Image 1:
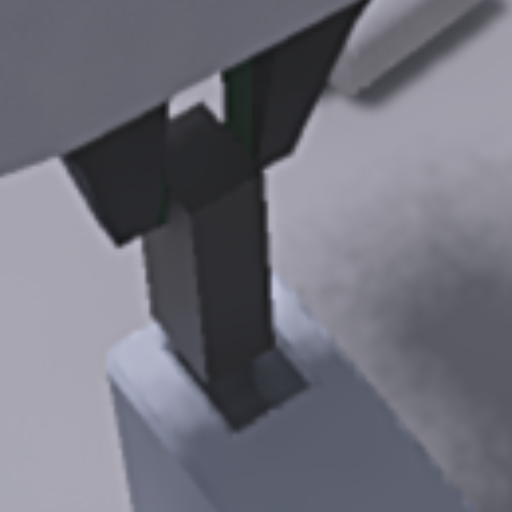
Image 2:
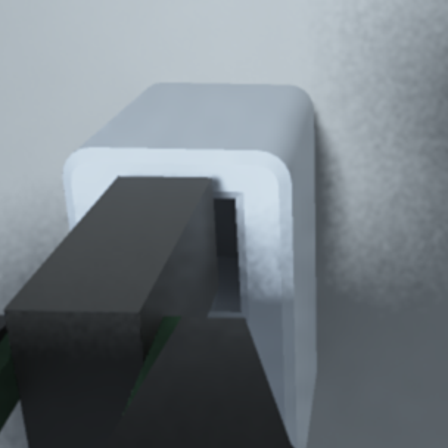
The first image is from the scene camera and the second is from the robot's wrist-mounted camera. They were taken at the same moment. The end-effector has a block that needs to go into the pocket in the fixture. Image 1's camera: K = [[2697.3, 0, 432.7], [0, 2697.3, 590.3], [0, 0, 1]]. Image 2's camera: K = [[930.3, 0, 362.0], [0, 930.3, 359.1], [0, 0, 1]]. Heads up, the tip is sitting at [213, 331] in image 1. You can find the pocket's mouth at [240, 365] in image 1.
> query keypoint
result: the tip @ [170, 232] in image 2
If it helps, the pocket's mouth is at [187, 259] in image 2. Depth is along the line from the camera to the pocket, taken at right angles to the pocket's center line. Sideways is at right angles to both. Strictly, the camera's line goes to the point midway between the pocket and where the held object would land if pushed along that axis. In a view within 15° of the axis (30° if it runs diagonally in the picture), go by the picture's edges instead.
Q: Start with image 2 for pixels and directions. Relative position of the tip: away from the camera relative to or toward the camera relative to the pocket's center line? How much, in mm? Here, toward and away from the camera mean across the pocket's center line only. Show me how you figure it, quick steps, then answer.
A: Image 2: tip at [170, 232], pocket at [187, 259]
Image 1: tip at [213, 331], pocket at [240, 365]
Let g be the gap along the axis, d the offset away from image 2's camera, and s the offset to the right in image 2
s ≈ -3.9 mm
In image 2 it looks -2.1 mm out along the axis: 0.41 g + 0.91 d + 0.03 s = -2.1
In image 1 it looks 5.5 mm out along the axis: 0.55 g - 0.83 d - 0.03 s = 5.5
Solving: g = 3.9 mm, d = -3.9 mm
Answer: toward, 3.9 mm
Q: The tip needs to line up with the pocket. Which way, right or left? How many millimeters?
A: right, 3.9 mm
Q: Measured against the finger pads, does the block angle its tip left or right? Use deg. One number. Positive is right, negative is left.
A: 1
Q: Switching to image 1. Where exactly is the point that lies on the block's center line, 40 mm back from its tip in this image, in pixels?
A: [197, 171]
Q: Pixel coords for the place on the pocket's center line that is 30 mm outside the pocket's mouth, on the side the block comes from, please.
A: [229, 250]
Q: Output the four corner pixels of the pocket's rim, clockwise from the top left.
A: [170, 348], [247, 304], [311, 381], [233, 427]
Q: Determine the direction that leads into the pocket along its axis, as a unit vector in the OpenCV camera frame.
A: [-0.01, 0.48, 0.88]
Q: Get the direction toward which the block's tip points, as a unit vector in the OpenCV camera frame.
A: [-0.02, 0.48, 0.88]
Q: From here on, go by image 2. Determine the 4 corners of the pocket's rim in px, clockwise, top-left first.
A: [131, 199], [234, 201], [240, 316], [143, 313]
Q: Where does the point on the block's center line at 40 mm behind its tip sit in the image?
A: [91, 369]
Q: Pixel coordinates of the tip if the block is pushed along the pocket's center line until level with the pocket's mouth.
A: [175, 223]
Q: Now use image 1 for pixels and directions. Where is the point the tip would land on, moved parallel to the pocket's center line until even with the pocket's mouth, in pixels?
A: [214, 345]
